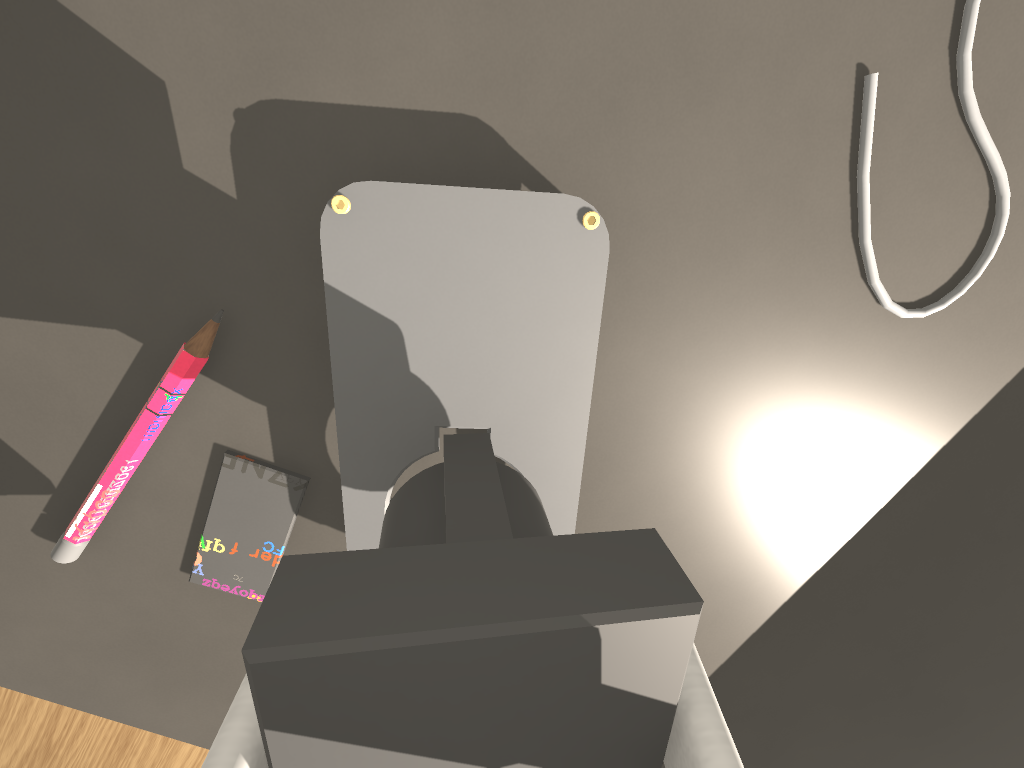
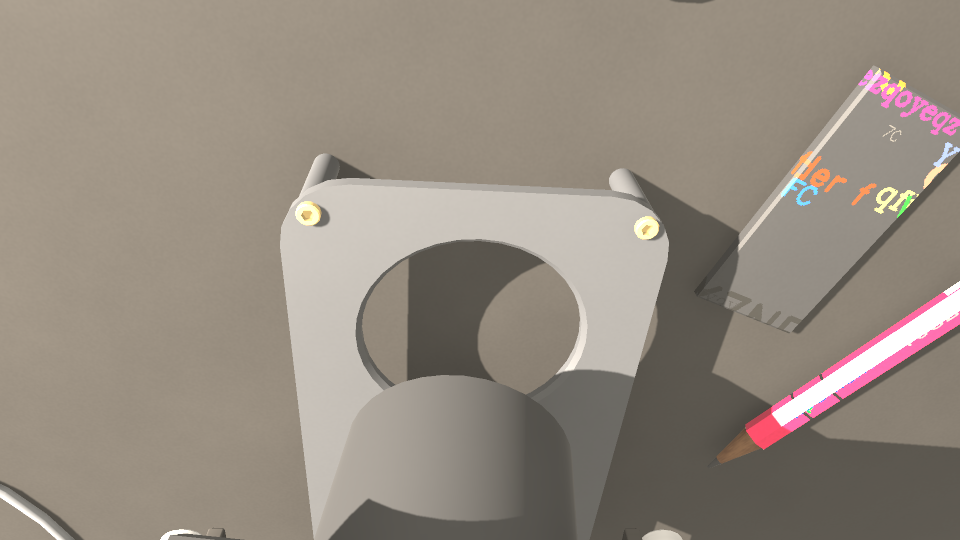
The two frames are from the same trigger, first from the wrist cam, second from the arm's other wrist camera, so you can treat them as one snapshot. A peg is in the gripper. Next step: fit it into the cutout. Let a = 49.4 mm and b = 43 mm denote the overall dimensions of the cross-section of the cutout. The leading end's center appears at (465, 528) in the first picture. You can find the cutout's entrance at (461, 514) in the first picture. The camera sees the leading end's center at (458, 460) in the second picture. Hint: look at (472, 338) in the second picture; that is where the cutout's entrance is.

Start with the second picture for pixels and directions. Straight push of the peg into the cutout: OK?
No. Swing the peg's tail end 7° right, pivoting on its leading end. Shift the peg 3 mm right and 11 mm to the near side. Then slide it straight in.
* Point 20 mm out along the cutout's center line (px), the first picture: (455, 562)
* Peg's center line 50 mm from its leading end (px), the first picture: (485, 750)
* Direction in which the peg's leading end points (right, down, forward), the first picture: [-0.17, -0.36, 0.92]
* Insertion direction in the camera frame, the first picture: [-0.05, -0.35, 0.94]
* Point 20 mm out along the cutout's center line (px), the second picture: (476, 414)
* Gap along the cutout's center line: 20 mm
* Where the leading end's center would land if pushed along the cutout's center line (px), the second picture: (457, 379)
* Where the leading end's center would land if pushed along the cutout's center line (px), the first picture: (469, 482)
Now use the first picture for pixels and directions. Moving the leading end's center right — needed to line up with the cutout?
No
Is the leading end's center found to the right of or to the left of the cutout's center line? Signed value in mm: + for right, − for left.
2
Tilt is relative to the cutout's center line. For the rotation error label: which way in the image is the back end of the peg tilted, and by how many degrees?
Right, 7°
